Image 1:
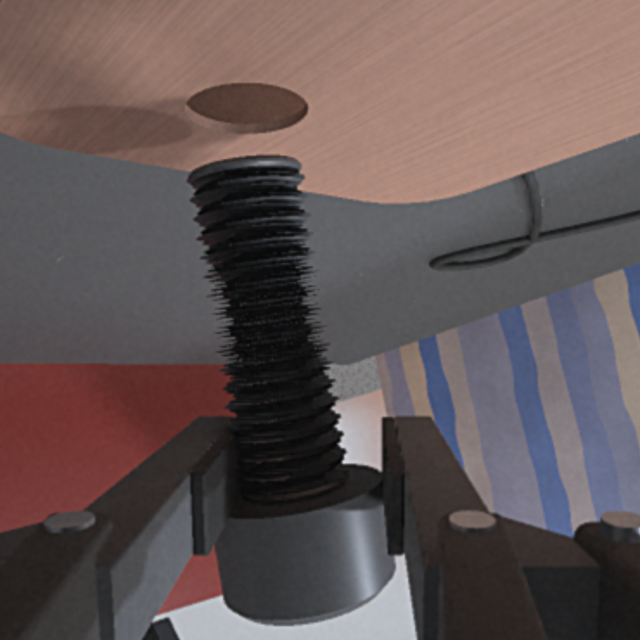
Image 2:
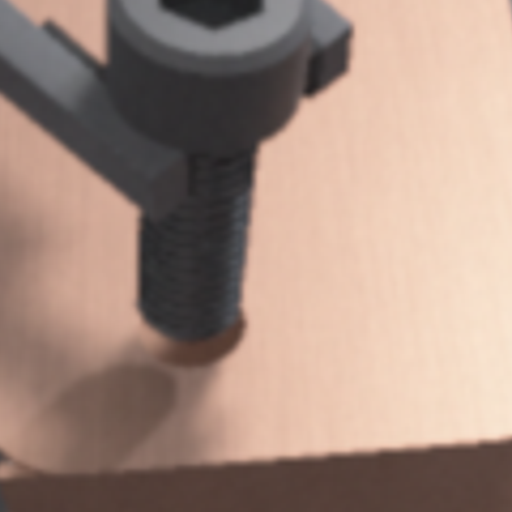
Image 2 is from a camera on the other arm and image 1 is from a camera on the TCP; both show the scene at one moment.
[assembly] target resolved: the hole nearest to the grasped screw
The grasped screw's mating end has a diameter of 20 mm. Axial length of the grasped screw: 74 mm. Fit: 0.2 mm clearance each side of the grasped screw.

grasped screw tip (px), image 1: (245, 168)
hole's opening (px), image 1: (247, 110)
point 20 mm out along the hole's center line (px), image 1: (255, 229)
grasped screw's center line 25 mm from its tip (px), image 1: (268, 315)
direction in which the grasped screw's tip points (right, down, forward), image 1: [-0.14, -0.98, -0.09]
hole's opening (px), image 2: (193, 326)
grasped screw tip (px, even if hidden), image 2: (188, 302)
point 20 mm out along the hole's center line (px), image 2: (182, 254)
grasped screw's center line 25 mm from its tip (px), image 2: (195, 211)
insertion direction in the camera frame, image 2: [0.01, 0.60, 0.80]
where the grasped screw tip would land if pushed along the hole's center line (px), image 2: (193, 334)
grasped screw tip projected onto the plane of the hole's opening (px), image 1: (241, 115)
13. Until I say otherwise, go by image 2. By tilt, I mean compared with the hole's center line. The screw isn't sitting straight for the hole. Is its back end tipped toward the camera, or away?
Toward
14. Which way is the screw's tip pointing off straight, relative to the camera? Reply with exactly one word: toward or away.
away
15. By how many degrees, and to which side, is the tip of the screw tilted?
8° to the left
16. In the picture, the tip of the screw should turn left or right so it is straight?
right
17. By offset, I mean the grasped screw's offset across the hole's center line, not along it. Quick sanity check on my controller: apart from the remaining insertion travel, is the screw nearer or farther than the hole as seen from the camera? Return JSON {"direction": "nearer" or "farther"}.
{"direction": "nearer"}
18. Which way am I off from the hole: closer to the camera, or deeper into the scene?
Closer to the camera.
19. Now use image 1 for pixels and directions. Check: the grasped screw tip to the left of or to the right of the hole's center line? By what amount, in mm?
left, 1.1 mm
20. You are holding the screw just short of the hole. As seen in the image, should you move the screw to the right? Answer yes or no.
Yes
